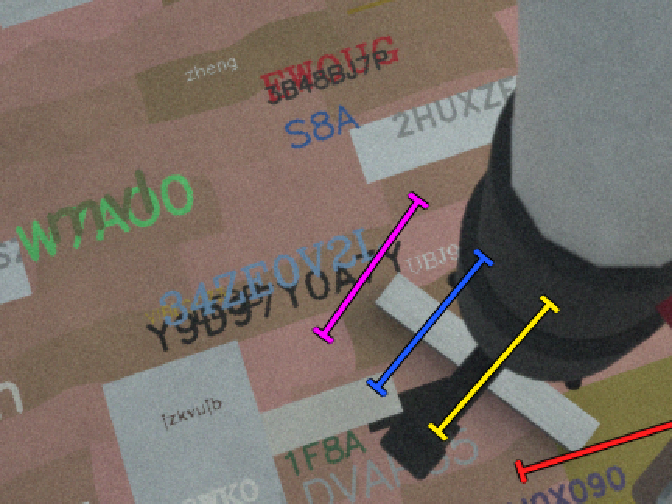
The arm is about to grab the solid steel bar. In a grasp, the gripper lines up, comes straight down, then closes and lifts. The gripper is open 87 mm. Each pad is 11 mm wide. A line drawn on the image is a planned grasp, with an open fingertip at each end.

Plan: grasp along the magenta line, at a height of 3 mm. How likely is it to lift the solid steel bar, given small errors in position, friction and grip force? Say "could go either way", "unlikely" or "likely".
unlikely
